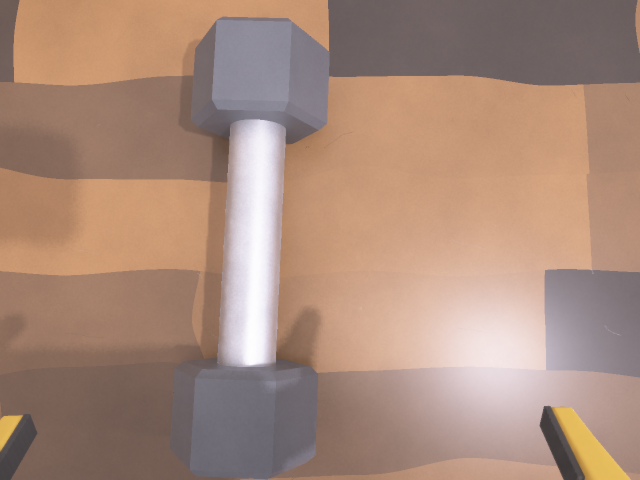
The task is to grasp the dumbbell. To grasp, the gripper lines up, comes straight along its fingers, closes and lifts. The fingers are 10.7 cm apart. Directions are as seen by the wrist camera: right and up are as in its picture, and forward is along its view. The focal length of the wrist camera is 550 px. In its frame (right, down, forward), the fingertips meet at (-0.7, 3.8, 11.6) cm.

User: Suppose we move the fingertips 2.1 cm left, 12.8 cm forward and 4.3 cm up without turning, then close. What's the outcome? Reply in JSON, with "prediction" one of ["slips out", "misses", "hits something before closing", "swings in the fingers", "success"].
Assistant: {"prediction": "success"}

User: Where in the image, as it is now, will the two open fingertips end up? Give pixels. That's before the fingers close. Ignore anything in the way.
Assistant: (135, 230) and (376, 224)
